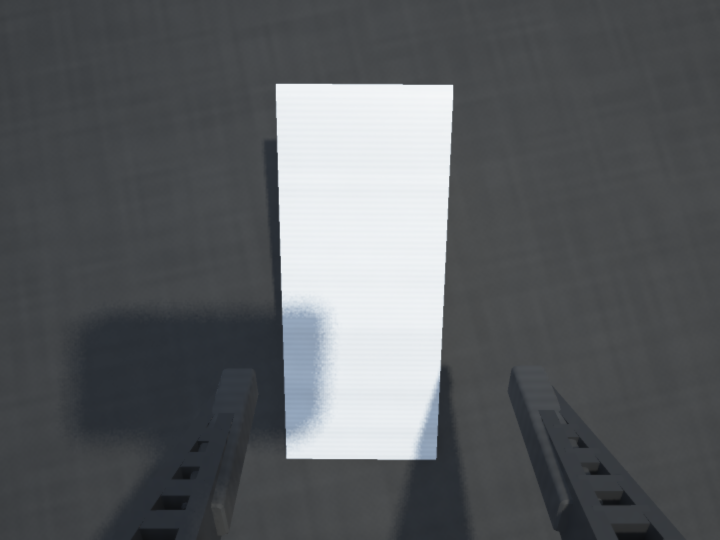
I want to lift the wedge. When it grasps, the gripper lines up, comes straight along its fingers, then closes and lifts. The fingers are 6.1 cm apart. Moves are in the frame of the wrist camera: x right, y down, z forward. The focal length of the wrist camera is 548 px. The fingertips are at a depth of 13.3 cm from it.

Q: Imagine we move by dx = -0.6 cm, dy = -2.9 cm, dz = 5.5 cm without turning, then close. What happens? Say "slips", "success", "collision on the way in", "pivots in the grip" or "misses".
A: success
